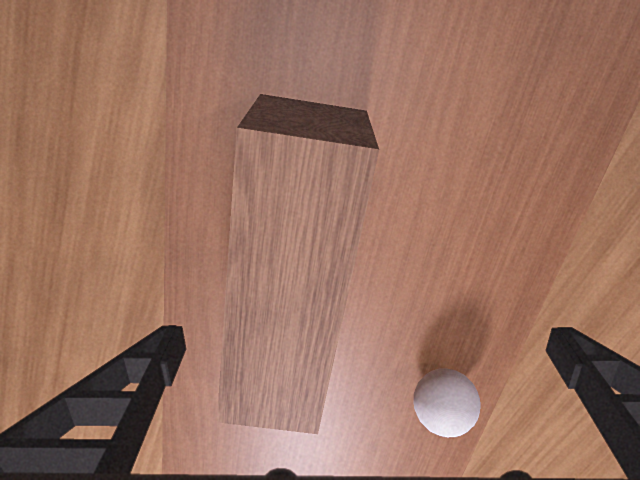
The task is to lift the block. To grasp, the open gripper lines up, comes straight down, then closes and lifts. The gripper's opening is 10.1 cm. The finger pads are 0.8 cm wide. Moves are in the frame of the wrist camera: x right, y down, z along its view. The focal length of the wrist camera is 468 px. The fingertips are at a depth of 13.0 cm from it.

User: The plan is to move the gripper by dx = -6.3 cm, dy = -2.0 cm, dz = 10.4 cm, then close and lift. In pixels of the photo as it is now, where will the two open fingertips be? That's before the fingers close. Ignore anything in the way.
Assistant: (119, 254) and (320, 254)

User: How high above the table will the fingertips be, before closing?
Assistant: 3.1 cm

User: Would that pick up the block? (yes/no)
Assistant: no
